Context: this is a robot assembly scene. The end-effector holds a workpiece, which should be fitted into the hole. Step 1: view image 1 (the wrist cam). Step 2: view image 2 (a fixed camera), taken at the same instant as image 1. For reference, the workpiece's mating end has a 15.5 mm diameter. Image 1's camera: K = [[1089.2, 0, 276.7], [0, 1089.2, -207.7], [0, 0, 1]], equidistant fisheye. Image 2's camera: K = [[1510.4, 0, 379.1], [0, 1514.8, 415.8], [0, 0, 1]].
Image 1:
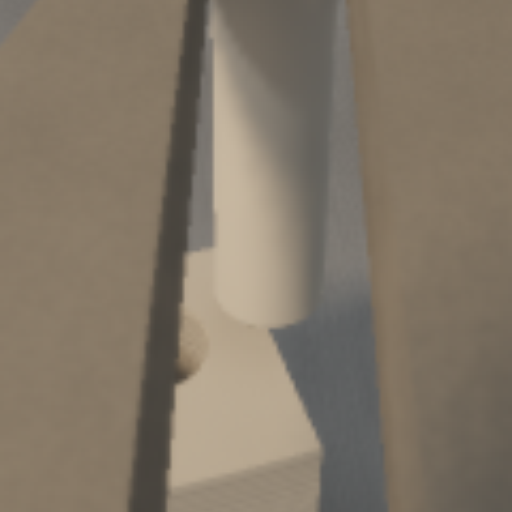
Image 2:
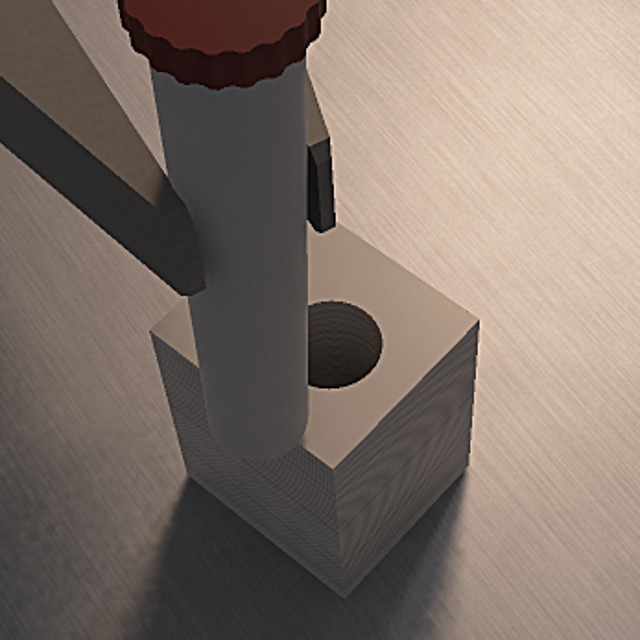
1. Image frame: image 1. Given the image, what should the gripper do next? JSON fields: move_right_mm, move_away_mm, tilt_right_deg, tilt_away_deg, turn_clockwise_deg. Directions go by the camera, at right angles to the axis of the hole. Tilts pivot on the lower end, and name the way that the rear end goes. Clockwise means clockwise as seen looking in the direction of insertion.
{"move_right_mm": -17.5, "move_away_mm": -5.7, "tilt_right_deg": -2, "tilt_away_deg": -8, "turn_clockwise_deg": 0}
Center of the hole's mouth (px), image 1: (150, 343)
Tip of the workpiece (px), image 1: (269, 295)
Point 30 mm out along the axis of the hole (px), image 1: (132, 202)
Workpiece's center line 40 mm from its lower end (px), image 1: (273, 64)
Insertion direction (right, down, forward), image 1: [0.00, 0.91, 0.42]
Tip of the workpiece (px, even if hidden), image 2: (258, 416)
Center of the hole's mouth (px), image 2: (330, 344)
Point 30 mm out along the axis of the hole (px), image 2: (321, 229)
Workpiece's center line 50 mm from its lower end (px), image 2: (244, 259)
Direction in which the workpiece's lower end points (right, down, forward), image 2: [-0.04, 0.39, 0.92]
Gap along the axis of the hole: 3 mm
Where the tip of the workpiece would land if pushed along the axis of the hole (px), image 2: (259, 425)
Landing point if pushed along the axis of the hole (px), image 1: (269, 306)
